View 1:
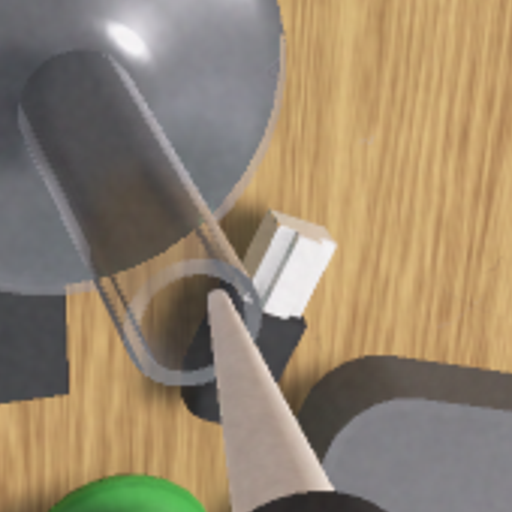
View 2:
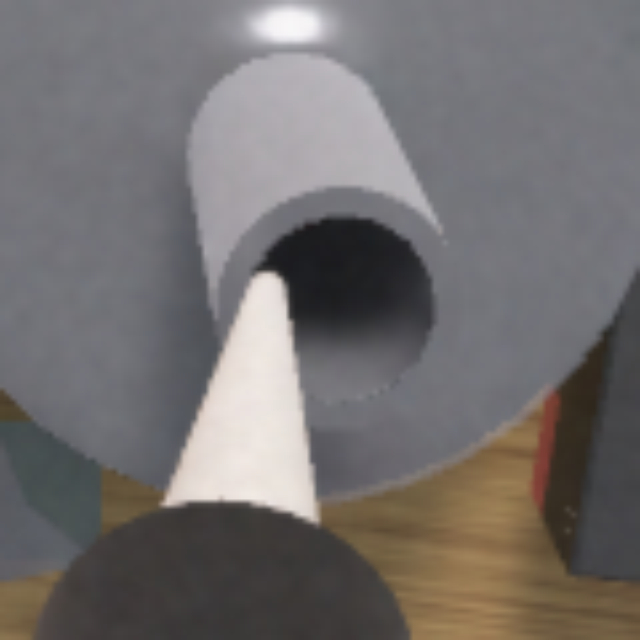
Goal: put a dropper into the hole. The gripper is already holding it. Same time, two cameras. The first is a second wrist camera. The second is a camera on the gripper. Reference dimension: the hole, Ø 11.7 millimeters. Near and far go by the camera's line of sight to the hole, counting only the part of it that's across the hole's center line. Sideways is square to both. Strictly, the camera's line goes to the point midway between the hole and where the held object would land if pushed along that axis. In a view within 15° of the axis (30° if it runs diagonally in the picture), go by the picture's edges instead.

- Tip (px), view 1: [217, 299]
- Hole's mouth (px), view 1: [192, 323]
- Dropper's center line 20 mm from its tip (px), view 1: [246, 388]
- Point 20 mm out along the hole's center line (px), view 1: [245, 422]
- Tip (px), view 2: [266, 290]
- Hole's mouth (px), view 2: [339, 309]
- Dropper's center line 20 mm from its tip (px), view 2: [252, 409]
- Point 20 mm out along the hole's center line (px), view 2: [363, 384]
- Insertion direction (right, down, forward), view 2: [0.07, -0.33, 0.94]
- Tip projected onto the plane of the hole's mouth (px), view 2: [263, 276]
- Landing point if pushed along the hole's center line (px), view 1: [207, 280]
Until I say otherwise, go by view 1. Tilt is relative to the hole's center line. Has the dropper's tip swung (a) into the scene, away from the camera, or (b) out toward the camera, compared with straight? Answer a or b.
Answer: a
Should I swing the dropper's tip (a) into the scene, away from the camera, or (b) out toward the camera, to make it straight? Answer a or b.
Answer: b
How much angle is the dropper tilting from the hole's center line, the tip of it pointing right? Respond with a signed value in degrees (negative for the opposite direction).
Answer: +5
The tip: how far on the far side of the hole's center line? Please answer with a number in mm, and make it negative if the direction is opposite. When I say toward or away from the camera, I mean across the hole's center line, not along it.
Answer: -3.8
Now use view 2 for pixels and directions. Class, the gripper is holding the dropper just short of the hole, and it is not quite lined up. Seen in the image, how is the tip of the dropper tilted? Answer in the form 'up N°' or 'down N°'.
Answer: up 8°
